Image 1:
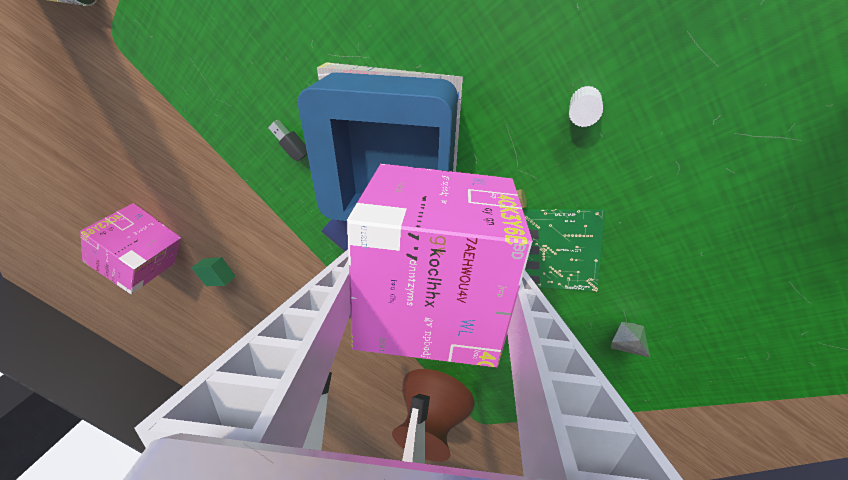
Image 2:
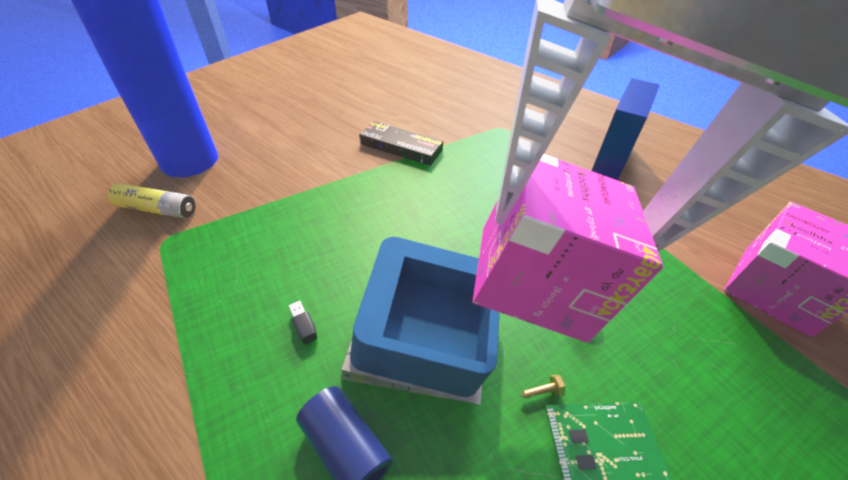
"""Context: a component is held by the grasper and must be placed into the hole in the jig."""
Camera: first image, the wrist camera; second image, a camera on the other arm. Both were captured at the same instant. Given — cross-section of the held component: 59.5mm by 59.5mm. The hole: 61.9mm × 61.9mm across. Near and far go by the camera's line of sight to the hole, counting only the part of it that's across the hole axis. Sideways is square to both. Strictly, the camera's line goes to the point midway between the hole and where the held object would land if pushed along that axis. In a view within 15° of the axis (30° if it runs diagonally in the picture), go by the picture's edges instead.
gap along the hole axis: 47.1 mm
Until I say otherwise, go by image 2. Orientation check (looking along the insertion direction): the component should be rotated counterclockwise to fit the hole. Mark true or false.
True
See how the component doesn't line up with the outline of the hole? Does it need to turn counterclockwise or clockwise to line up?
counterclockwise
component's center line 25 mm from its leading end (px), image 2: x=551, y=248
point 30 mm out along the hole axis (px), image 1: x=373, y=199
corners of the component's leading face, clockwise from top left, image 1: x=382, y=165, x=509, y=179, x=487, y=281, x=380, y=268
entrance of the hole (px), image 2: x=442, y=305
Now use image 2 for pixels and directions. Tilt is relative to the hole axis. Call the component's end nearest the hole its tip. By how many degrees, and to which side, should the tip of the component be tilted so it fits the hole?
2° to the right
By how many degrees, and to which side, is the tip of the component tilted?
2° to the left
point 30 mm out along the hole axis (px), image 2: x=453, y=277
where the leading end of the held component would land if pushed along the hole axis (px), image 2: x=501, y=323
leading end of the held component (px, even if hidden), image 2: x=529, y=280
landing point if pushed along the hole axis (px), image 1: x=449, y=183
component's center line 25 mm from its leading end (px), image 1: x=436, y=255
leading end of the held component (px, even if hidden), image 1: x=439, y=228
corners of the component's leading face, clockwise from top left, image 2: x=483, y=230, x=575, y=262, x=585, y=342, x=473, y=303
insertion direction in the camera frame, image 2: [-0.19, 0.65, 0.74]
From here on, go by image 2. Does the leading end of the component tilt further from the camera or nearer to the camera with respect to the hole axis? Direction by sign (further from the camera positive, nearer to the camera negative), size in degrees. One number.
-7
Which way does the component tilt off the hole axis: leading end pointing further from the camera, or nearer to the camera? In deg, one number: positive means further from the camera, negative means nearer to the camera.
-7
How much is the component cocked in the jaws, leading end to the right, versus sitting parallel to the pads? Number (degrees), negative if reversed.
0
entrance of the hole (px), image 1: x=386, y=174
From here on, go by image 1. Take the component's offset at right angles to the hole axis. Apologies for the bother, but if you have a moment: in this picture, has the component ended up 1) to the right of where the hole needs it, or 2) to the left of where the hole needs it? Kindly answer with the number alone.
1
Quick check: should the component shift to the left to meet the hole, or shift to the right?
It should shift to the left.
